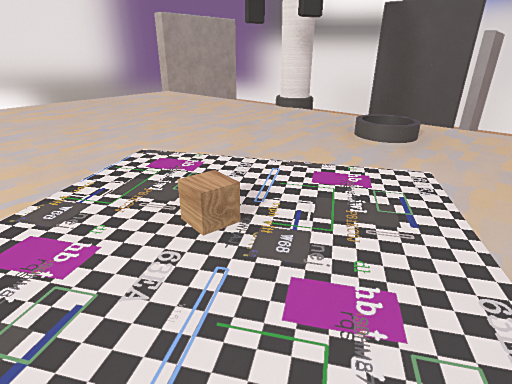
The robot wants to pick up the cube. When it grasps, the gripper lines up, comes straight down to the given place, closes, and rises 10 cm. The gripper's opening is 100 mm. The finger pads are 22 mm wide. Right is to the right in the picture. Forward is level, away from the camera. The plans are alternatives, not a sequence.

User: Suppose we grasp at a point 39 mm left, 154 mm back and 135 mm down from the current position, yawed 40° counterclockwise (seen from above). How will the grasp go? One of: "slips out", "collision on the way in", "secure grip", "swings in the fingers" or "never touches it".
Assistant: slips out

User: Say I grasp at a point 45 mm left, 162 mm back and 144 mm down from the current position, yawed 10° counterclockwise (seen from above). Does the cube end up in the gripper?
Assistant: Yes

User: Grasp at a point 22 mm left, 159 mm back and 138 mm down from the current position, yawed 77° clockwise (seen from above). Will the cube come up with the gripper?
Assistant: No

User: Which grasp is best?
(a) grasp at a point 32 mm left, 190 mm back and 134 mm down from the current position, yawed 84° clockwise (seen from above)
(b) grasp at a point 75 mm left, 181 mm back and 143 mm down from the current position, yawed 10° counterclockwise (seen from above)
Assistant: (b)

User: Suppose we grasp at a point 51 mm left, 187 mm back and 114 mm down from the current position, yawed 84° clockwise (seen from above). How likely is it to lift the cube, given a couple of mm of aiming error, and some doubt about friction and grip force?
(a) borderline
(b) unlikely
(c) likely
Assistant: b

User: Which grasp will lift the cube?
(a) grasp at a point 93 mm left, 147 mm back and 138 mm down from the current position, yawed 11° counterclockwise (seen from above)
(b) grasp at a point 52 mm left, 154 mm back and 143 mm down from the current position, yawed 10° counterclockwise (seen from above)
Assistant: (b)
